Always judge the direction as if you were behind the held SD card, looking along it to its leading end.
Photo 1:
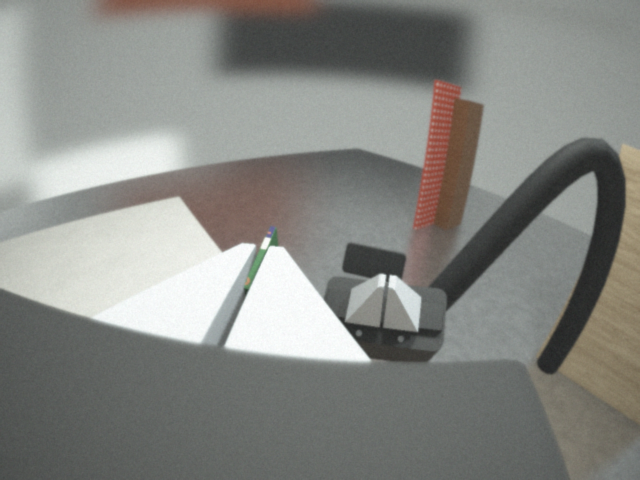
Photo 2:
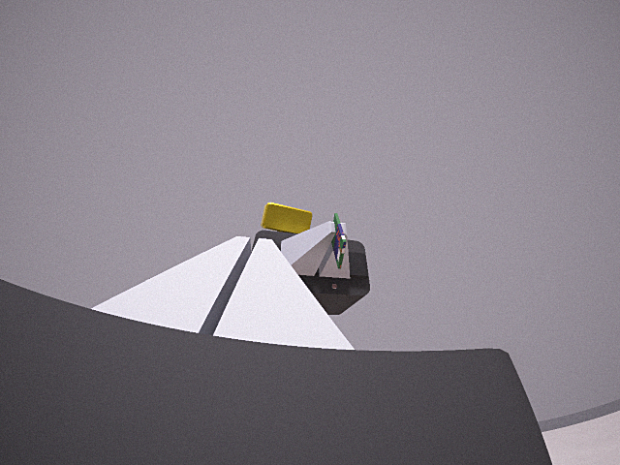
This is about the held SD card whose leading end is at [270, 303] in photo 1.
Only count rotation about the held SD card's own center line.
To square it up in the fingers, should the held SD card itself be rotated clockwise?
No

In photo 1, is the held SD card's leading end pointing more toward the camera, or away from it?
Away

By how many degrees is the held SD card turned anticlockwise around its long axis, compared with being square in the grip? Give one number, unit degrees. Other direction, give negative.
-10
